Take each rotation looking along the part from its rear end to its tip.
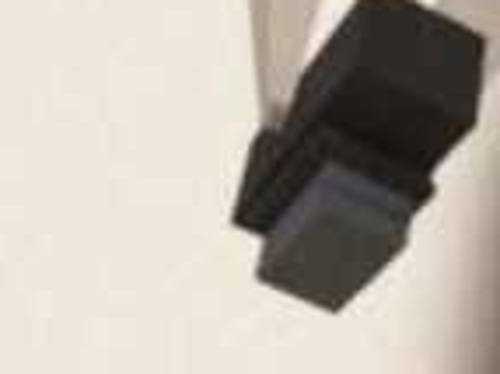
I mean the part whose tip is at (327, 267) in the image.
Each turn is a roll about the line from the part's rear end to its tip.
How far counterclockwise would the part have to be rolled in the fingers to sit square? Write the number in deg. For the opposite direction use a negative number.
-11
